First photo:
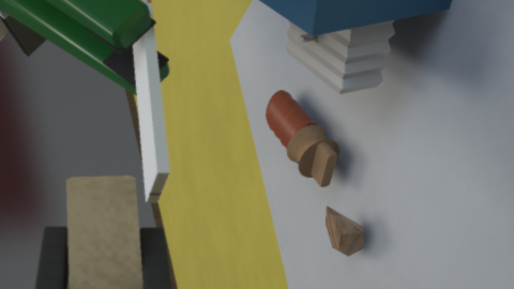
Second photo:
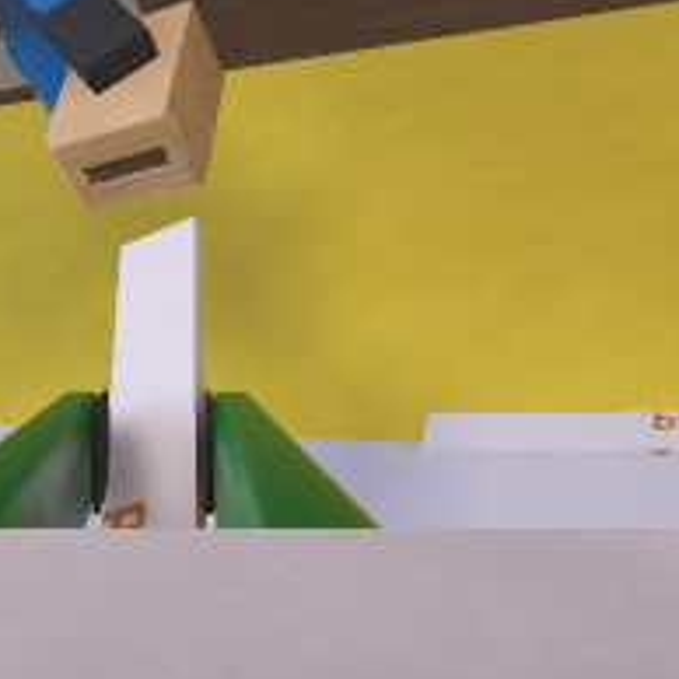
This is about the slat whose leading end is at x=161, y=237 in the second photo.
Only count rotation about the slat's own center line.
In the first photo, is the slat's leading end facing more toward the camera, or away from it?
toward
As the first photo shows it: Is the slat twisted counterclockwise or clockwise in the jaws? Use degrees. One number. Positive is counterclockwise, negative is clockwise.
-27
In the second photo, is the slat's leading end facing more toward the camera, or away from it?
away
